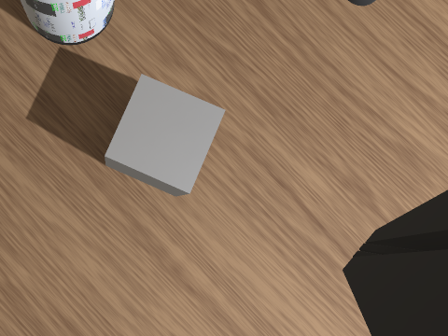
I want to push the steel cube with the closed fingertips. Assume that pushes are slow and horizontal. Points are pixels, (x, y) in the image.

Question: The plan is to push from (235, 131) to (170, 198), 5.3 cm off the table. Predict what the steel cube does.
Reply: It slides, and turns clockwise by about 15° (seen from above).
